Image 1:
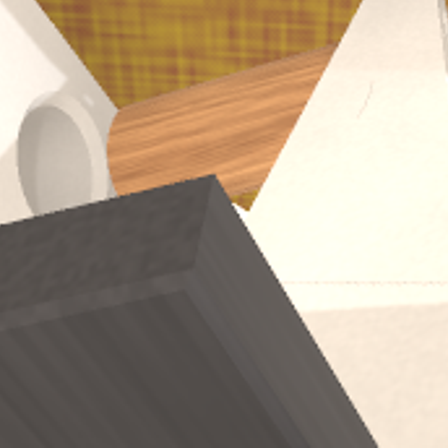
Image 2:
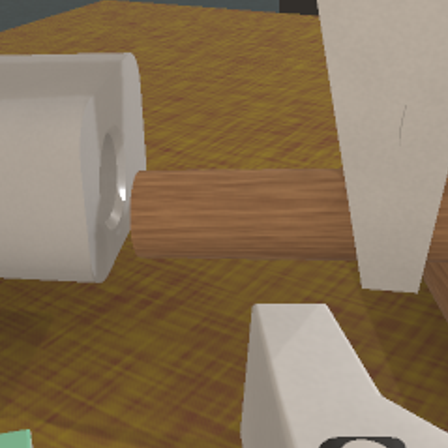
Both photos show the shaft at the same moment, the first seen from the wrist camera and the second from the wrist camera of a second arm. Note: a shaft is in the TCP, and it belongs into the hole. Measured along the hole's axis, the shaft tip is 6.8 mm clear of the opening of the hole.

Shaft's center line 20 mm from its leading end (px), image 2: (244, 214)

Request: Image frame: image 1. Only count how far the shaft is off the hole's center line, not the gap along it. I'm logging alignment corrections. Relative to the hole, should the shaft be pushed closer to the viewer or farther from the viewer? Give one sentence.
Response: It should be pushed closer to the viewer.

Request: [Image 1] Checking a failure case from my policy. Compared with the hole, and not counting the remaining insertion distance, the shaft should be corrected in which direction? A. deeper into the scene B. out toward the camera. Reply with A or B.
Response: B
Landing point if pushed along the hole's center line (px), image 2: (106, 212)
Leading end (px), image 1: (140, 160)
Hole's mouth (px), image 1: (65, 164)
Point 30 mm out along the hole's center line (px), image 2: (264, 179)
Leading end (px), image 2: (140, 213)

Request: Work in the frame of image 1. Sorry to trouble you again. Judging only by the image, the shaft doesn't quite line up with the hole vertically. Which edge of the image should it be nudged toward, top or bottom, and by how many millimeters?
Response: Top, 2.7 mm

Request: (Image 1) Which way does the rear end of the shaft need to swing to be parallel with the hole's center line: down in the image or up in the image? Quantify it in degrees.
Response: Up, 1°

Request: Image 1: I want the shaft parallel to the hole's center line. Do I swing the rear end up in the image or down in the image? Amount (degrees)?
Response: Up, 1°

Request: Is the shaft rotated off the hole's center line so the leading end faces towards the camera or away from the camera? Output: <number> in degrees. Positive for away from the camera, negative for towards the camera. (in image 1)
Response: 1
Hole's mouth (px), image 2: (113, 177)
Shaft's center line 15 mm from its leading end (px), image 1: (230, 135)
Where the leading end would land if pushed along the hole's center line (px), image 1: (100, 173)
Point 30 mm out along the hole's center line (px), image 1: (254, 105)

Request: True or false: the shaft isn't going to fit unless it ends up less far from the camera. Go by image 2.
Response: False
